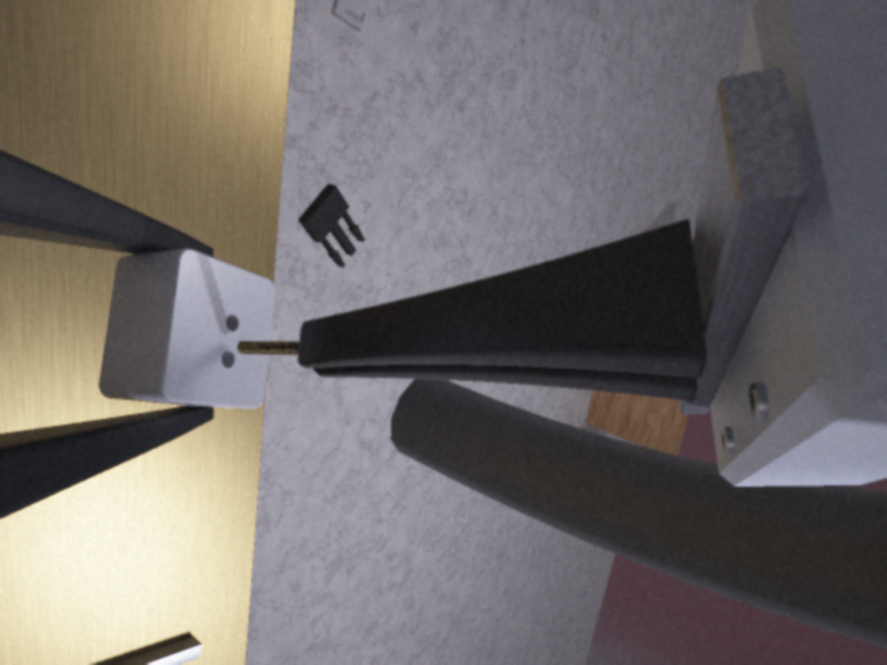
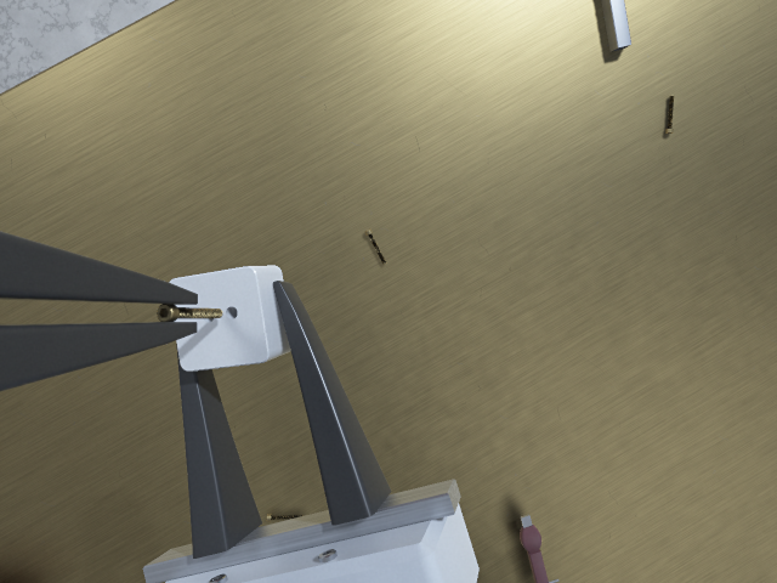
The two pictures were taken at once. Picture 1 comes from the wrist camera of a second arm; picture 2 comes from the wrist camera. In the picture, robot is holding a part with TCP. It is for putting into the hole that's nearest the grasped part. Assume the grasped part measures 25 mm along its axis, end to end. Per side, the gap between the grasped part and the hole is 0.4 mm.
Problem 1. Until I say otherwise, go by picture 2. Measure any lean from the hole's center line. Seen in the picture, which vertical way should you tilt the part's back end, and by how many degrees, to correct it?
Down, 6°
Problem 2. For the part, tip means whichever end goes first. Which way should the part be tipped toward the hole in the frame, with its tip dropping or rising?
rising
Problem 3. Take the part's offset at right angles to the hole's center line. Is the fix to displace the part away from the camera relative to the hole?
No
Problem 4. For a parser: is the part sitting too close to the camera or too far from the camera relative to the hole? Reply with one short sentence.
It is too far from the camera.
